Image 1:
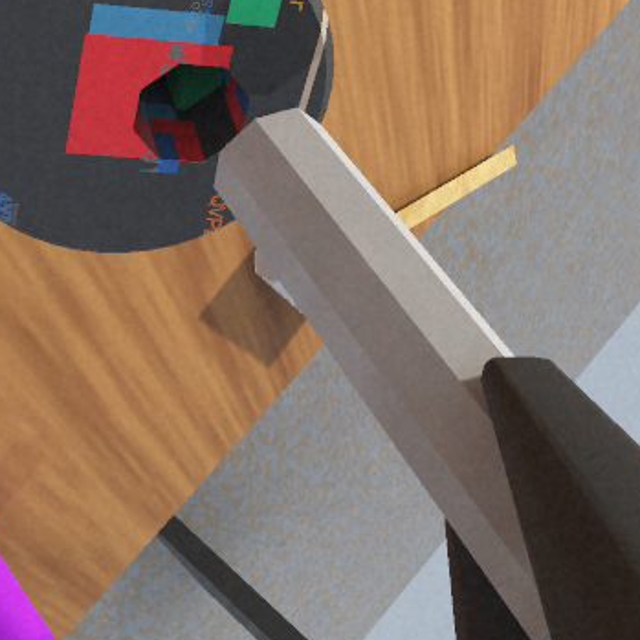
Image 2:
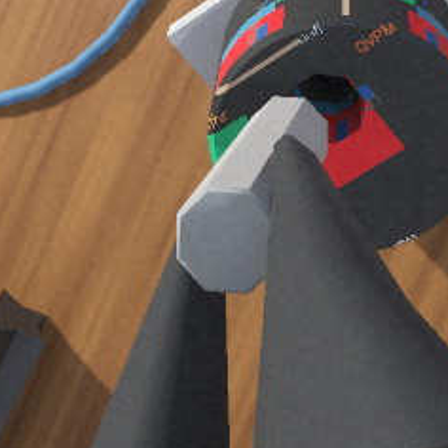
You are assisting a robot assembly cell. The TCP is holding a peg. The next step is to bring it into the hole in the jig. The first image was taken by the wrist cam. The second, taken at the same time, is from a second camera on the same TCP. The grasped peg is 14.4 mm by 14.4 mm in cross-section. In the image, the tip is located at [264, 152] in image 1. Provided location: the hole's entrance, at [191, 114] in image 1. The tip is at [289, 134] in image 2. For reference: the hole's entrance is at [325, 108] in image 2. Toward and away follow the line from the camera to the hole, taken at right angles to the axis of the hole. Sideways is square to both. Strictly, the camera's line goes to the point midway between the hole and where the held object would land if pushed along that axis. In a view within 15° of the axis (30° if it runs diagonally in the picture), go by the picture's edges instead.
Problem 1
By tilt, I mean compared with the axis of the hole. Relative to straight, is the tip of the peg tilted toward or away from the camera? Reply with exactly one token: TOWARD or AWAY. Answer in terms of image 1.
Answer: TOWARD
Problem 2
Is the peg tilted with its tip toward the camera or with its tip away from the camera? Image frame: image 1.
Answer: It's tilted 16° with its tip toward the camera.
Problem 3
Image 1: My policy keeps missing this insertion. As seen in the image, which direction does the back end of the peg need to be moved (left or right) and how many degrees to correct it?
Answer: Left, 13 degrees
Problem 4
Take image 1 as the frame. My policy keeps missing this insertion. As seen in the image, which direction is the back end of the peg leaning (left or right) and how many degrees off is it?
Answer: Right, 13 degrees
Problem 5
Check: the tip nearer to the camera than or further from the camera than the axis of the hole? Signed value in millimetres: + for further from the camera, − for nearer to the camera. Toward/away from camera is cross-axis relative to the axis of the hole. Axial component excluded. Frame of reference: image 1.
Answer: -0.1
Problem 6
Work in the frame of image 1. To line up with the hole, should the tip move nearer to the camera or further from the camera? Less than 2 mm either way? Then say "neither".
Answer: neither
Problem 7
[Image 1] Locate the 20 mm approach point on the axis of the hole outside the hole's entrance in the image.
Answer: [219, 199]
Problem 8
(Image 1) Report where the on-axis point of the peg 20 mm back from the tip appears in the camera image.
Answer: [351, 265]
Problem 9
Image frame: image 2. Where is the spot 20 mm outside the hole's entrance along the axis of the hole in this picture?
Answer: [324, 167]
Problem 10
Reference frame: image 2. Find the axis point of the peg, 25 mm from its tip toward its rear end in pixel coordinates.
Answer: [269, 168]
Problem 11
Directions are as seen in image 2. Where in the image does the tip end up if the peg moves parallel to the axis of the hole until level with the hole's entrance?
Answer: [292, 95]
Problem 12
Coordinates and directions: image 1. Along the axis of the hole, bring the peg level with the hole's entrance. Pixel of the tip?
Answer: [241, 95]
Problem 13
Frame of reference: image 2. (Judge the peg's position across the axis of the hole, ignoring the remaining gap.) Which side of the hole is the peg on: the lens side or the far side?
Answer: the lens side
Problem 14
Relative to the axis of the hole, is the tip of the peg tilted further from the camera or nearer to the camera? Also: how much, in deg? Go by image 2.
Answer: further, 20°
